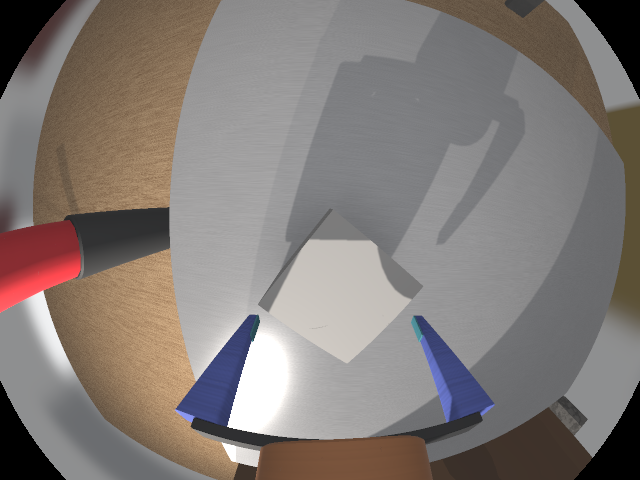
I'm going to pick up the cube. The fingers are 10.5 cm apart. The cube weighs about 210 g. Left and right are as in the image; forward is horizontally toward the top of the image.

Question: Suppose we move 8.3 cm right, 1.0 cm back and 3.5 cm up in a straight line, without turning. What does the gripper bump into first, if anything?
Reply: The cube
